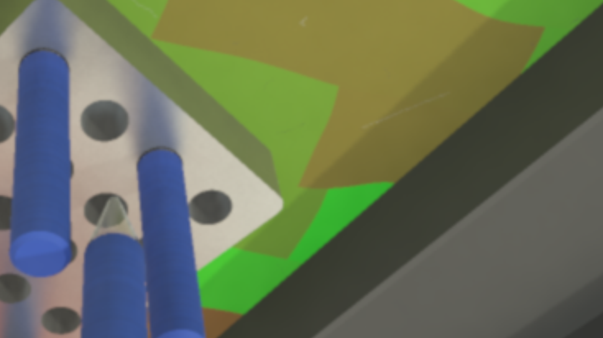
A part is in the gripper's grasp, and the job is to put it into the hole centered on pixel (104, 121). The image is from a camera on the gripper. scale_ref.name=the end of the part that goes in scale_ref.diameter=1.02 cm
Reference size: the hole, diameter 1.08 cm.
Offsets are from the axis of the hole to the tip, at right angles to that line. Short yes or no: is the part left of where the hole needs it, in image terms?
No
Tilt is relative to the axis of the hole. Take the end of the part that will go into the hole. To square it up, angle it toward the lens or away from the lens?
Toward the lens
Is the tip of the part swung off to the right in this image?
Yes.
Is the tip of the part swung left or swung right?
It's swung right.
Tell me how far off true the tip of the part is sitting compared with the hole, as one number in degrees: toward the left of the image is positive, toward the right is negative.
-2°
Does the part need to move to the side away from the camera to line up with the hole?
Yes
